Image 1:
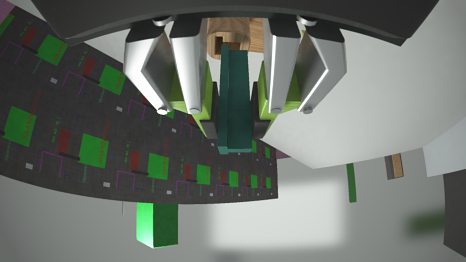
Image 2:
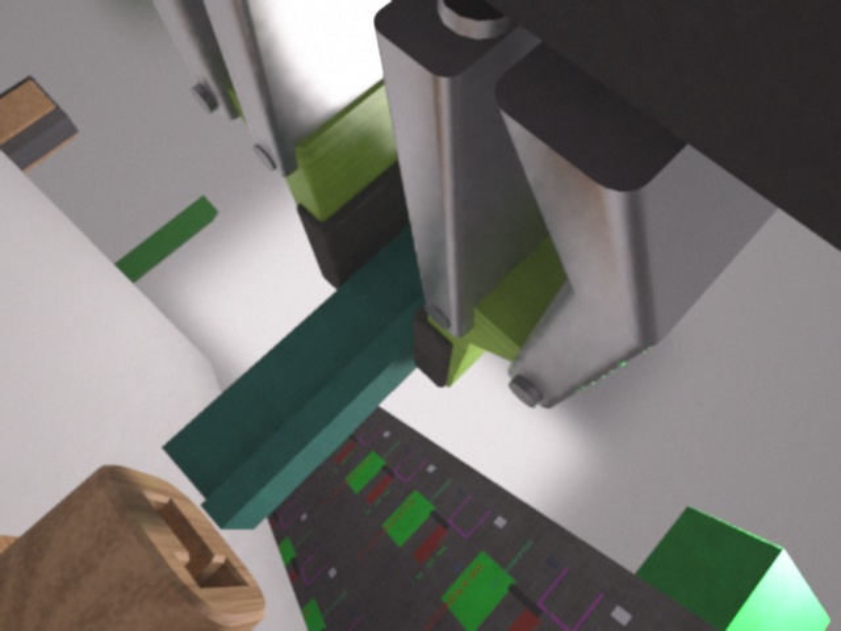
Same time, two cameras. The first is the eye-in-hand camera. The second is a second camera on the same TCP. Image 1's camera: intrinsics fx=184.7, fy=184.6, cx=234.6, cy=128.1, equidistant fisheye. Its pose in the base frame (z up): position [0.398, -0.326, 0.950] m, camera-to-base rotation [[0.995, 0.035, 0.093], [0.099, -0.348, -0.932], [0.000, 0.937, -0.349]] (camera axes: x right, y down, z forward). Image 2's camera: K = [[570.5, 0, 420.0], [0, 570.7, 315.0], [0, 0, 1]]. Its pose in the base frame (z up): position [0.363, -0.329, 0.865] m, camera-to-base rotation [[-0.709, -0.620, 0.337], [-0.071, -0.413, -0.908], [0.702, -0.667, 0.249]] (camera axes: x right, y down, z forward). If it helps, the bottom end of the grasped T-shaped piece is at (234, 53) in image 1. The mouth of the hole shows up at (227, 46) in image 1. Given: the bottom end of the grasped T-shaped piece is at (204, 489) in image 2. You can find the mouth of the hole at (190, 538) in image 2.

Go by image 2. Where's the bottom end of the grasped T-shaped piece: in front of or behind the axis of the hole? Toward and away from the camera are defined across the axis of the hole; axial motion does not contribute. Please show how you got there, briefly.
Image 2: tip at (204, 489), hole at (190, 538)
Image 1: tip at (234, 53), hole at (227, 46)
Let g be the gap along the axis, d the offset away from image 2's camera, and s the offset downward in image 2
s ≈ -5.0 mm
In image 2 it looks 7.3 mm out along the axis: 0.97 g + 0.26 d + 0.01 s = 7.3
In image 1 it looks 5.9 mm out along the axis: 0.7 g + 0.68 d + 0.23 s = 5.9
Solving: g = 6.6 mm, d = 3.5 mm
Answer: behind
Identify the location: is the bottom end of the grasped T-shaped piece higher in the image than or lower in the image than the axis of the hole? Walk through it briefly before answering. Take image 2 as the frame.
Tip at (204, 489), hole at (190, 538)
Gap along the axis ≈ 6.7 mm
Pushed straight in, it lands at (176, 515)
Its miss has a component of 26.9 px toward the top of the picture
Scale that way ≈ 5.4 px/mm
Offset = 26.9 / 5.4 = 5.0 mm
Answer: higher
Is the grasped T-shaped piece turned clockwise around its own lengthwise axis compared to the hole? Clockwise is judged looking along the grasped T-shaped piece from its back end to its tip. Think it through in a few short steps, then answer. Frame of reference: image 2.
Across its tip, its midline runs from (171, 450) to (238, 529)
Matched to the hole, that would run from (173, 451) to (236, 529)
So it's rolled about 6° anticlockwise
Answer: no
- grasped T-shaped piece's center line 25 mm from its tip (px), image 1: (234, 77)
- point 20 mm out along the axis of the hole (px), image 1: (227, 64)
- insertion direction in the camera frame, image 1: [0.00, -0.94, 0.35]
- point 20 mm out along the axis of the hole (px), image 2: (274, 458)
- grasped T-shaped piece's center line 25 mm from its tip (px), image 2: (302, 396)
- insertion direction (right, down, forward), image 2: [-0.70, 0.67, -0.25]
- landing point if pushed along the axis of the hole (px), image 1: (234, 48)
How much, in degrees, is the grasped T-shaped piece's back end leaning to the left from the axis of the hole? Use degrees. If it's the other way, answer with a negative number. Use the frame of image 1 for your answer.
0
